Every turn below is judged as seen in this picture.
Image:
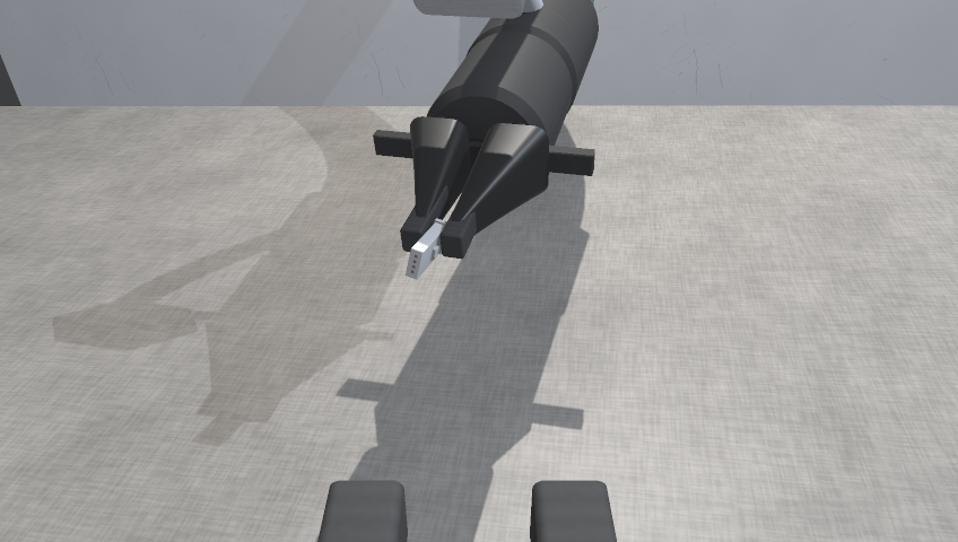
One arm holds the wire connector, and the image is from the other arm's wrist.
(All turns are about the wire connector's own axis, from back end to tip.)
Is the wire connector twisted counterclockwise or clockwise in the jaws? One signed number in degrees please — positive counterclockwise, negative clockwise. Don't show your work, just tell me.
-13
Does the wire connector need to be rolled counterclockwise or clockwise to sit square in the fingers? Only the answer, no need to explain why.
counterclockwise
